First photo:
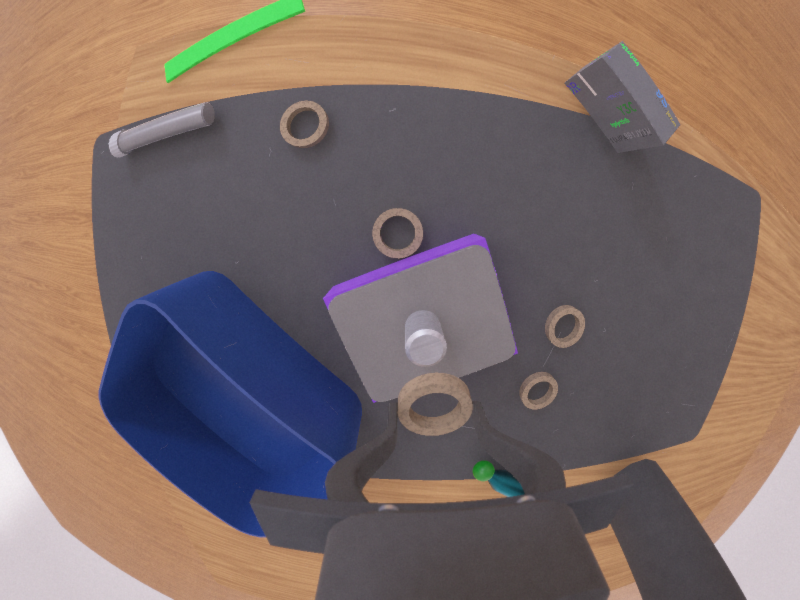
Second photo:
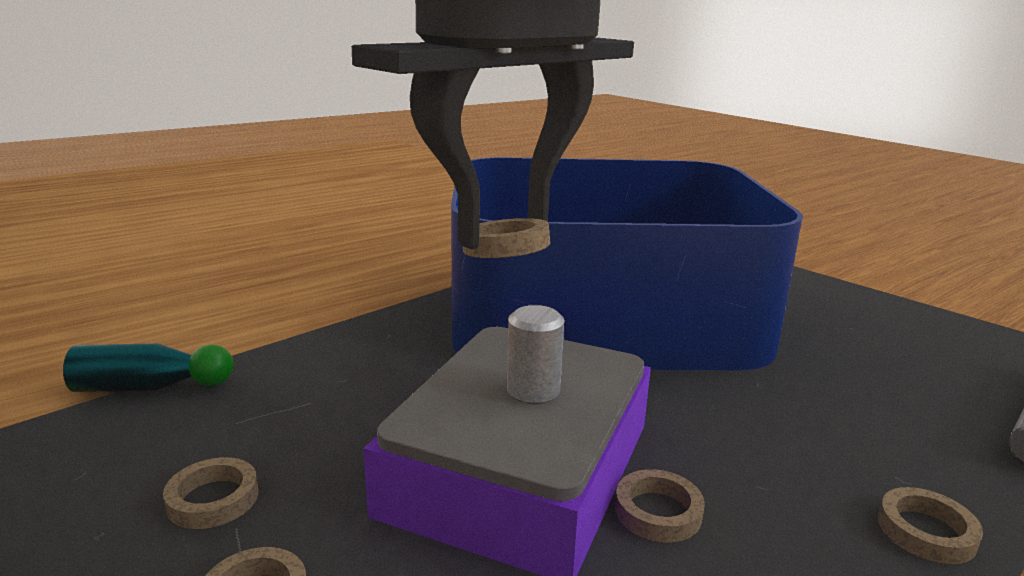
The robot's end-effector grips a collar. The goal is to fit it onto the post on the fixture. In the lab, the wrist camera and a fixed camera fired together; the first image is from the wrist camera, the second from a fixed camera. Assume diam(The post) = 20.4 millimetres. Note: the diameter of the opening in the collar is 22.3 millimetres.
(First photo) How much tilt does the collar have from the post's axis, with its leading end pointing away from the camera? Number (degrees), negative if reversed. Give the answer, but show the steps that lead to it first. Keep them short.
Leading end at (434, 399)
10 mm back along its center line: (435, 416)
If it were straight, that would be at (436, 413)
The difference has a component of 3.1 px away from the camera
At about 1.89 px/mm, that's 3.1 / 1.89 = 1.6 mm
Its back end leans asin(1.6 / 10) = 9° that way, so its leading end points towards the camera
Answer: -9

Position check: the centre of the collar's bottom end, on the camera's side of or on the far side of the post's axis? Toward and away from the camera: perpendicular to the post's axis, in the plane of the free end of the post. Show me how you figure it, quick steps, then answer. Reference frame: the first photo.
The first photo: leading end at (434, 399), post at (426, 350)
The second photo: leading end at (506, 247), post at (536, 314)
Let g be the gap along the axis, d the offset away from the first photo's camera, and s the offset to the right in the first photo
s ≈ 0.0 mm
In the first photo it looks 22.3 mm out along the axis: 0.43 g + 0.9 d = 22.3
In the second photo it looks 23.7 mm out along the axis: 0.91 g + 0.22 d - 0.36 s = 23.7
Solving: g = 22.7 mm, d = 13.9 mm
Answer: far side

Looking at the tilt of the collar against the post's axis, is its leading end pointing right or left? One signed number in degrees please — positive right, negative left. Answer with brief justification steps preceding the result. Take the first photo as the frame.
Leading end at (434, 399)
10 mm back along its center line: (435, 416)
If it were straight, that would be at (436, 413)
The difference has a component of 0.7 px left
At about 2.43 px/mm, that's 0.7 / 2.43 = 0.3 mm
Its back end leans asin(0.3 / 10) = 2° that way, so its leading end points right
Answer: 2
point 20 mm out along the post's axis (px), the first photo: (429, 370)
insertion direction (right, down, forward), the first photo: [0.01, -0.28, 0.96]
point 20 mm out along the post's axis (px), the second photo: (538, 262)
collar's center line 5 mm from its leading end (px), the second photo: (505, 233)
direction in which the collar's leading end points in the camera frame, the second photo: [0.10, 0.96, 0.27]
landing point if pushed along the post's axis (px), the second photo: (505, 305)
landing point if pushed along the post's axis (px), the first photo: (430, 374)

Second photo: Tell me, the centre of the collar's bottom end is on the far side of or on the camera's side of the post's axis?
far side
